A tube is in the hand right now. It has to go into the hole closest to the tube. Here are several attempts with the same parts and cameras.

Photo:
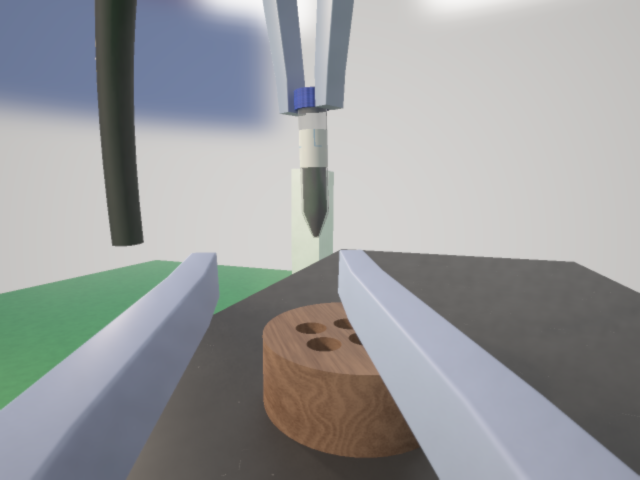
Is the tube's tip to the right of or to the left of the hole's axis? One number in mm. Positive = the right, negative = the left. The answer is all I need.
3.2
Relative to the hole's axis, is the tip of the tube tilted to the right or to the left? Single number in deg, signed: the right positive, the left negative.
2
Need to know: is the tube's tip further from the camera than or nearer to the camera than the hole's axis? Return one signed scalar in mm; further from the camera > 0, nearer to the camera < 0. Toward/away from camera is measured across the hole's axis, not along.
-1.5
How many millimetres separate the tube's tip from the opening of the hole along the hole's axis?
65.5 mm

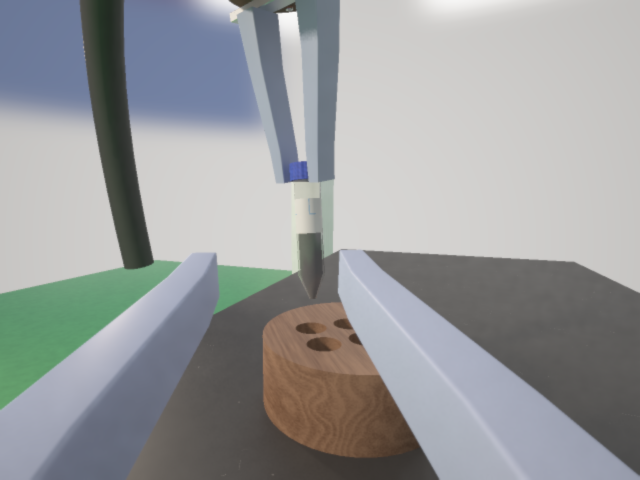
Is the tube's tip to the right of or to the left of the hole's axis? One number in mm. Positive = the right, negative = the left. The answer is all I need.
1.2
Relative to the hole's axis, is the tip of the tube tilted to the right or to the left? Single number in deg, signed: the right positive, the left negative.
3
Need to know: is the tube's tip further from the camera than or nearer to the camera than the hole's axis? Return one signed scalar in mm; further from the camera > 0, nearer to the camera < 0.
1.7
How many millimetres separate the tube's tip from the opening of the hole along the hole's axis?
21.3 mm

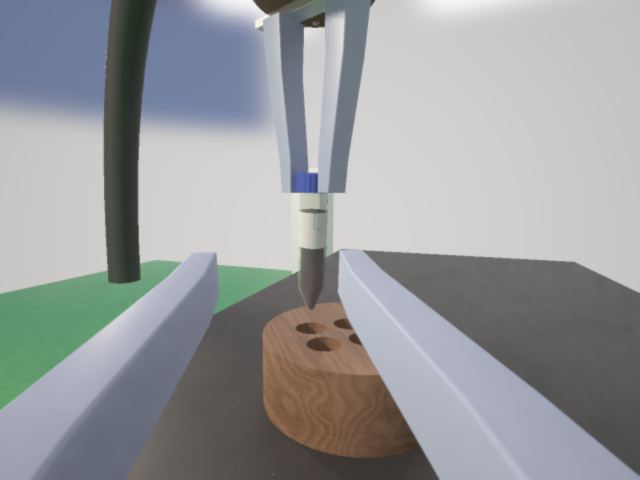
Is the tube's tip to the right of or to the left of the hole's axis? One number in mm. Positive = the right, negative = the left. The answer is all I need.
-0.1
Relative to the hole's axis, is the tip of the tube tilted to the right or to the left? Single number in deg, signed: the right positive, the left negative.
-1
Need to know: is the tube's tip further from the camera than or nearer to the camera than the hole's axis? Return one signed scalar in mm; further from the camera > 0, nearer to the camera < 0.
0.1
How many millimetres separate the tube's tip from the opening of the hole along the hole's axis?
13.9 mm

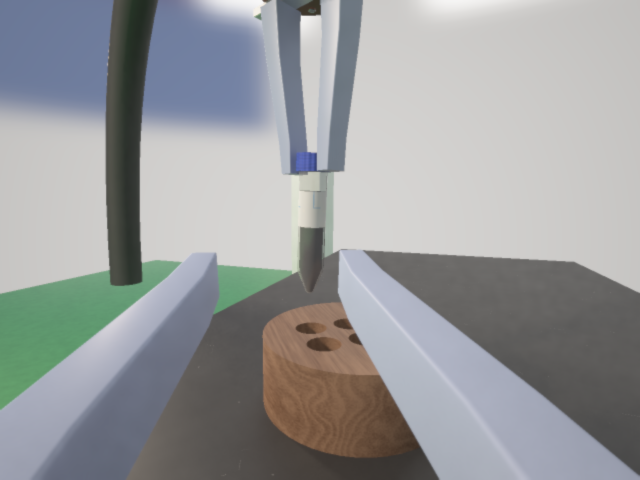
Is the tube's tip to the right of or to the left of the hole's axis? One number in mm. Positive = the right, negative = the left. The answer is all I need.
-1.1
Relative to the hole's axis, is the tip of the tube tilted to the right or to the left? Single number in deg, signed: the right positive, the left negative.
-2
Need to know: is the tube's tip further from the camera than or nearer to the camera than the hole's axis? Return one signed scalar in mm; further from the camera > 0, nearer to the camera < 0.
-1.1
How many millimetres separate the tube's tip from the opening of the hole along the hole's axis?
26.5 mm

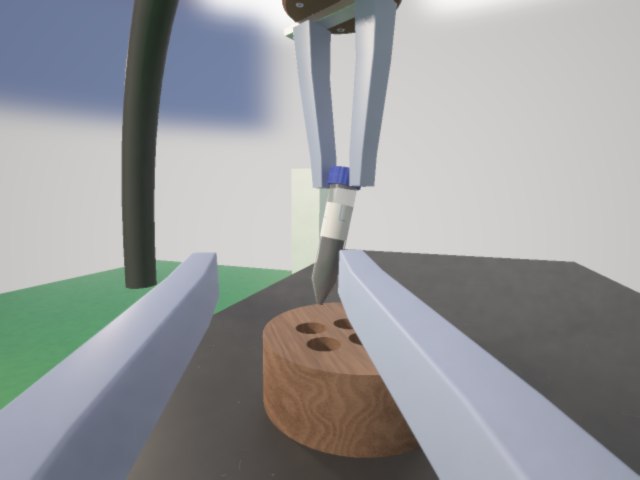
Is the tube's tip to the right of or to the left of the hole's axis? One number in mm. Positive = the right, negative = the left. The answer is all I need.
6.2
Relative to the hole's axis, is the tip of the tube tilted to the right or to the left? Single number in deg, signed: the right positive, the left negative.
-11
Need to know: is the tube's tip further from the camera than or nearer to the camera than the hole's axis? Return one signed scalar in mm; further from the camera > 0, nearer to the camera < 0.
-3.5
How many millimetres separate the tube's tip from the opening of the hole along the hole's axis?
18.7 mm

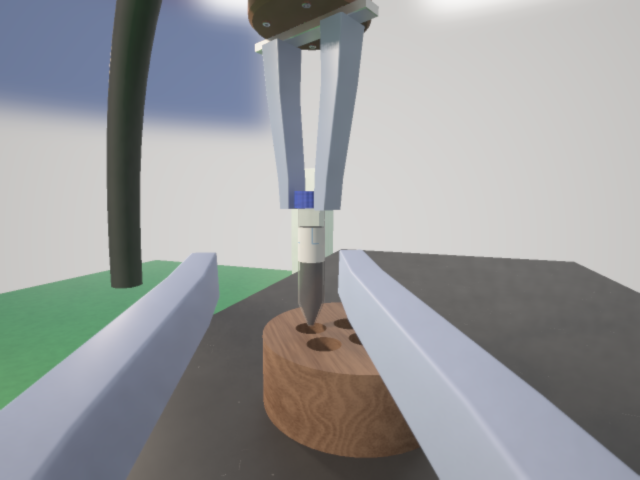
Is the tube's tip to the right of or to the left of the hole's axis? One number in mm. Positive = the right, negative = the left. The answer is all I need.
0.0
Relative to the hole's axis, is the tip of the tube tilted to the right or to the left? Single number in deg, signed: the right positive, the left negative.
0
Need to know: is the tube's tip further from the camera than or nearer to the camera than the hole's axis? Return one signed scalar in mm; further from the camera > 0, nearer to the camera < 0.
0.0
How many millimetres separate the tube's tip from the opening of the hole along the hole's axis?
2.1 mm
